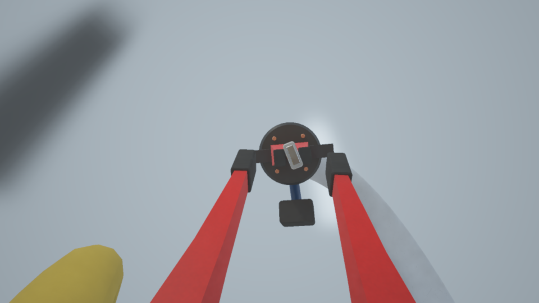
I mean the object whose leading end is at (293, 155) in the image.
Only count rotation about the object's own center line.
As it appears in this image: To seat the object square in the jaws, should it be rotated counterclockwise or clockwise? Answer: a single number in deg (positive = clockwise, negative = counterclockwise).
17
